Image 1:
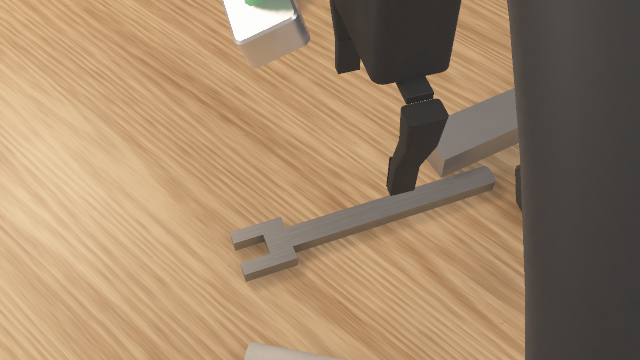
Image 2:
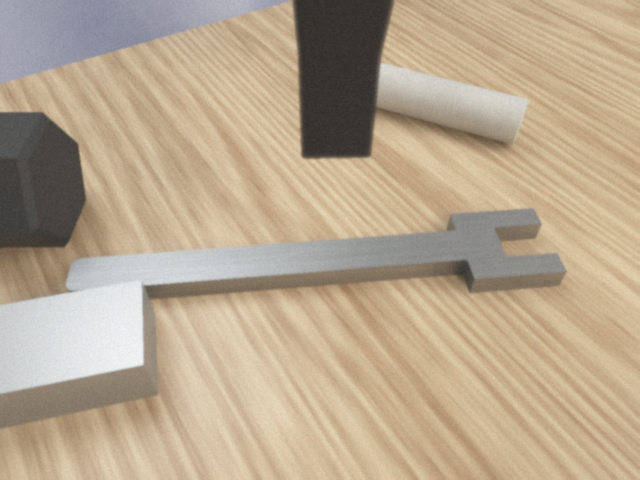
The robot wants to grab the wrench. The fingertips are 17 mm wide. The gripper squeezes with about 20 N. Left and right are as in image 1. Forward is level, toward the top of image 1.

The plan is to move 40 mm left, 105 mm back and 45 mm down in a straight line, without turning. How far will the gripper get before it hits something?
All the way
